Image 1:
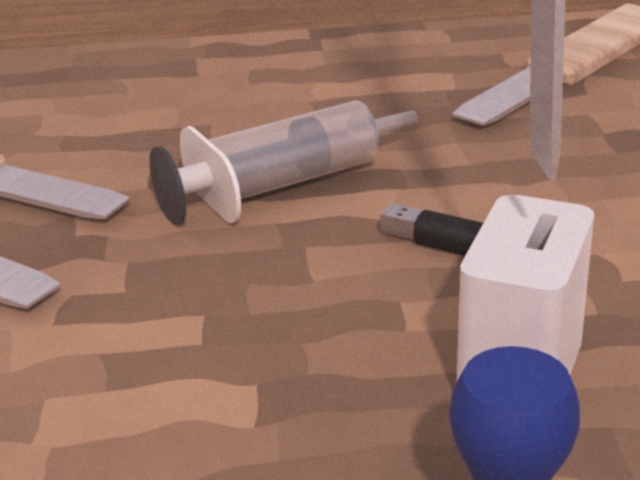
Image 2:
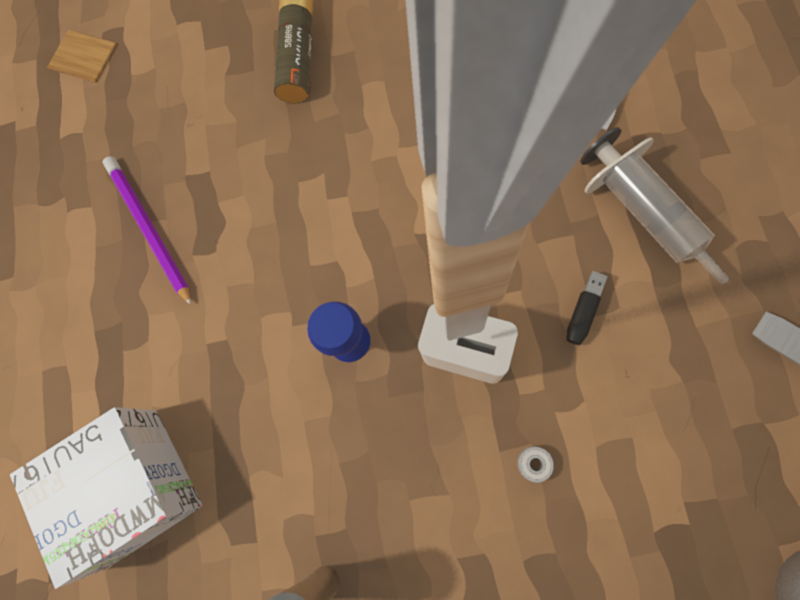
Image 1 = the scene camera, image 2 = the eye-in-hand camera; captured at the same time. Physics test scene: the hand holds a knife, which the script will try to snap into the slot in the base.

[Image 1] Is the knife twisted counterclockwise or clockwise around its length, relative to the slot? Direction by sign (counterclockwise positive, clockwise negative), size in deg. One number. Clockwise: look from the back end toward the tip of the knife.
31

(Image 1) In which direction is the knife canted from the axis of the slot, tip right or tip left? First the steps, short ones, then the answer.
Tip at x=543, y=168
30 mm back along its center line: x=546, y=50
If it were straight, that would be at x=552, y=51
The difference has a component of 5.7 px left
At about 4.46 px/mm, that's 5.7 / 4.46 = 1.3 mm
Its back end leans asin(1.3 / 30) = 2° that way, so its tip points right
Final answer: Right

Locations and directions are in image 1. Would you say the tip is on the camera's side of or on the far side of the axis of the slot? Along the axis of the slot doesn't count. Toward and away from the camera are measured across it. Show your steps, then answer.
Tip at x=543, y=168, slot at x=542, y=231
Gap along the axis ≈ 20.9 mm
Pushed straight in, it lands at x=538, y=242
Its miss has a component of 11.7 px towards the camera
Scale that way ≈ 2.01 px/mm
Offset = 11.7 / 2.01 = 5.8 mm
Final answer: Camera's side

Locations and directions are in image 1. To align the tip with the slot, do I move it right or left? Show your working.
Tip at x=543, y=168, slot at x=542, y=231
Gap along the axis ≈ 20.9 mm
Pushed straight in, it lands at x=538, y=242
Its miss has a component of 2.7 px left
Scale that way ≈ 4.04 px/mm
Offset = 2.7 / 4.04 = 0.7 mm
Final answer: Right
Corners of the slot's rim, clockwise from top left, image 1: x=541, y=213, x=558, y=215, x=542, y=250, x=524, y=247
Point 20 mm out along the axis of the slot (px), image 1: x=547, y=160
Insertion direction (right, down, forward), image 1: [0.03, 0.86, 0.51]
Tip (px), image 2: x=464, y=335
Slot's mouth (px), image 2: x=476, y=345
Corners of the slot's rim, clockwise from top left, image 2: x=458, y=335, x=496, y=346, x=494, y=355, x=456, y=345
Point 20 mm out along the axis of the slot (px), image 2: x=477, y=338
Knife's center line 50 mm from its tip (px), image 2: x=468, y=304
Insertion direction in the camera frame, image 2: [0.10, 0.24, 0.97]
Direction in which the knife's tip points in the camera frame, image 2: [0.09, 0.28, 0.96]
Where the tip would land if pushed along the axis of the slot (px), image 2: x=463, y=343
